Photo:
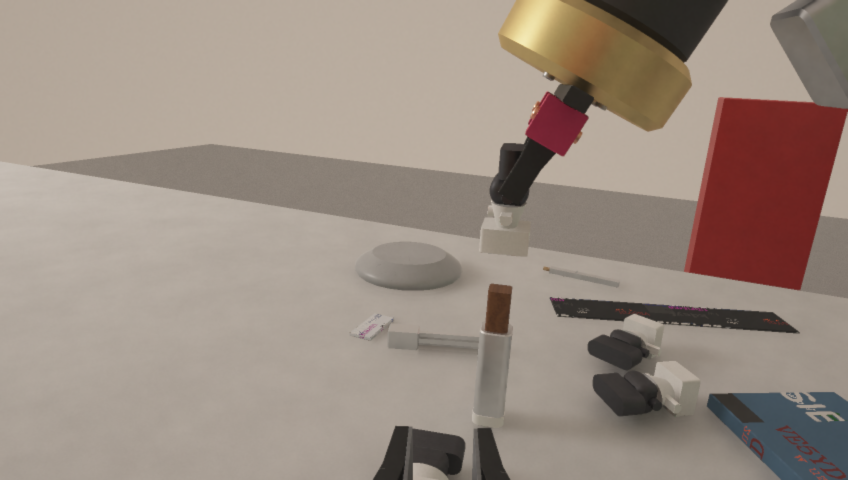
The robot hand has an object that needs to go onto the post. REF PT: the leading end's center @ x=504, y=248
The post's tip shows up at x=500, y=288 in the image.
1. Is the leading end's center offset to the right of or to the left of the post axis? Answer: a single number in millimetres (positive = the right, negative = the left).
0.0
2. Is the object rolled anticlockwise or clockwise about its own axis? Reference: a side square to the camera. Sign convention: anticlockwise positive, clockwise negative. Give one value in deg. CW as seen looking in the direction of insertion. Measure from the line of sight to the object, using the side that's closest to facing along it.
-2
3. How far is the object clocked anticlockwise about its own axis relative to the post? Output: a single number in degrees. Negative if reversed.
0
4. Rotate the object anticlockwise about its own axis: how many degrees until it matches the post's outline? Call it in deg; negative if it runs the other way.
0
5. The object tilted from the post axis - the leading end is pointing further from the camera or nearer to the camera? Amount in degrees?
0°
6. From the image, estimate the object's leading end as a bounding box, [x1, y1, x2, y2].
[478, 239, 528, 257]
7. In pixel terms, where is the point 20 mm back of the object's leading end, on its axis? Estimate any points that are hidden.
x=508, y=206
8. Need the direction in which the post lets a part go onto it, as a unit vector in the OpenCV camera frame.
[-0.05, 0.96, 0.29]
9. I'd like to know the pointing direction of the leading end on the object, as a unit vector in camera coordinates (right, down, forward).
[-0.05, 0.96, 0.29]
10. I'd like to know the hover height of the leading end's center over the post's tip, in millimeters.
20.2
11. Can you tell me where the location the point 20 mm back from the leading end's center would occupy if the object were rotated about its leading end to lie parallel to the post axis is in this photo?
x=508, y=206
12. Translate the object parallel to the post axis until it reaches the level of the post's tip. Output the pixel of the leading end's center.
x=500, y=288
